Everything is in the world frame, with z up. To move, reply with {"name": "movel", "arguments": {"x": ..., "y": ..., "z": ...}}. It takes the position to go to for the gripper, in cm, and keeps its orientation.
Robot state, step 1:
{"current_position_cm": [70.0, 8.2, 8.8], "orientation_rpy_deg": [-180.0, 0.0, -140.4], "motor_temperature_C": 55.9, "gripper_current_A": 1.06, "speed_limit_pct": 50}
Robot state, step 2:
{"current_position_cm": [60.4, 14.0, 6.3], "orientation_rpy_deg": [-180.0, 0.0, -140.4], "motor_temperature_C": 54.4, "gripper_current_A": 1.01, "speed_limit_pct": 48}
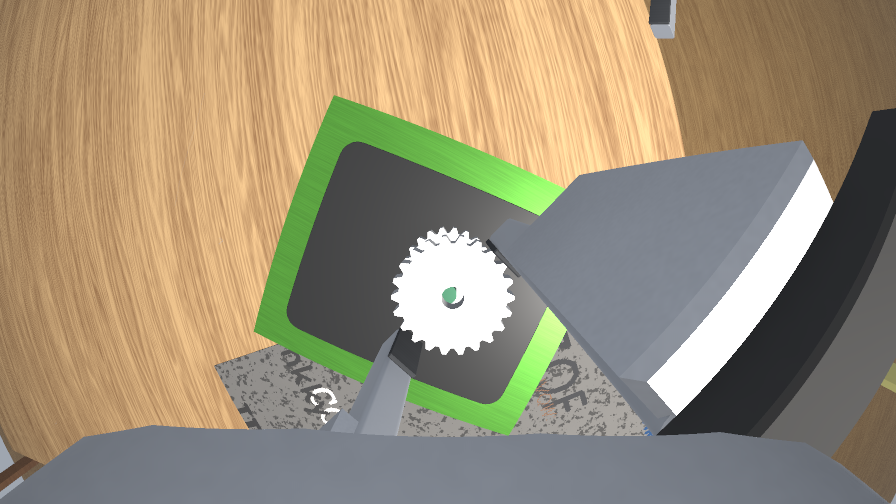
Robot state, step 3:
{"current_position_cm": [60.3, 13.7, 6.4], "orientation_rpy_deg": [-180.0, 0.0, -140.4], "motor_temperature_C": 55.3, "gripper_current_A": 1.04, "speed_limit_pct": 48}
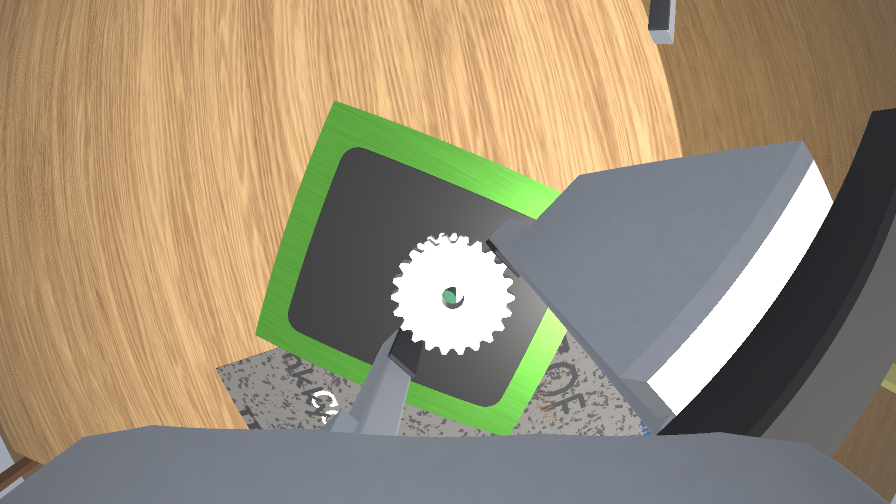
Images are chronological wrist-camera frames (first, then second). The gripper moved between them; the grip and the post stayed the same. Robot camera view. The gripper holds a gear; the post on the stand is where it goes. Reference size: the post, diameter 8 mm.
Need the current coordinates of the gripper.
[60.3, 13.7, 6.4]

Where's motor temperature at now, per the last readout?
55.3 C
